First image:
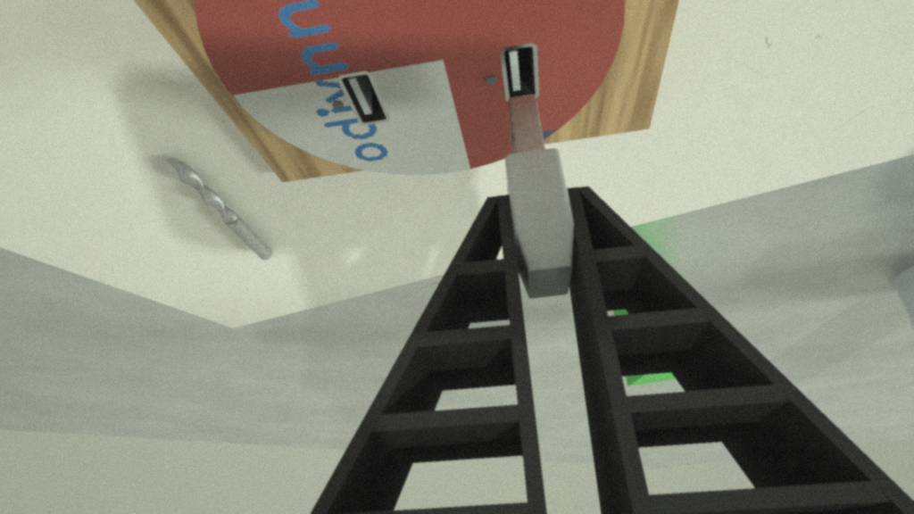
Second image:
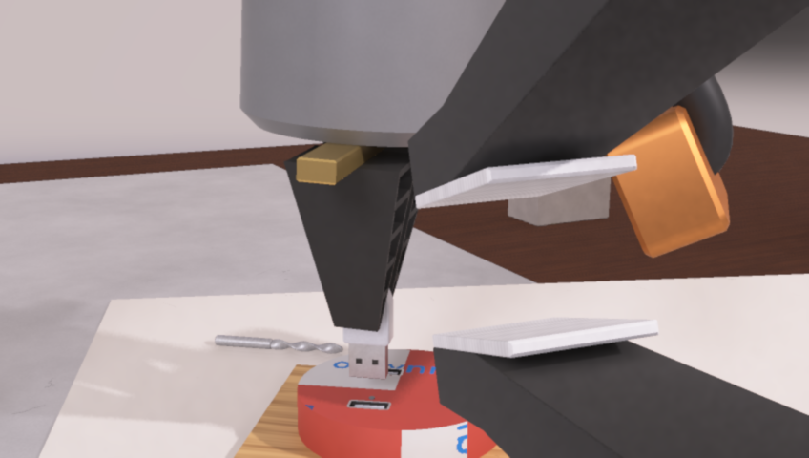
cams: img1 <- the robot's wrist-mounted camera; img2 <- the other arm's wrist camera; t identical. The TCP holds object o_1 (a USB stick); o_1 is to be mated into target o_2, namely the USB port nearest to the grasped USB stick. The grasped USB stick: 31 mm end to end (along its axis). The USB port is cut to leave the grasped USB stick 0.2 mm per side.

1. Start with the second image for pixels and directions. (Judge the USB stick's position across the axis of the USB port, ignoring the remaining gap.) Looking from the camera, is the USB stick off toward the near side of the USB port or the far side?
Far side
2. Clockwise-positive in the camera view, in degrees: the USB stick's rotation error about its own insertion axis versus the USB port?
3°
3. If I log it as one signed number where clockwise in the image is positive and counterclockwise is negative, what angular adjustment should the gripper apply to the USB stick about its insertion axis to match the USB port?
-3°
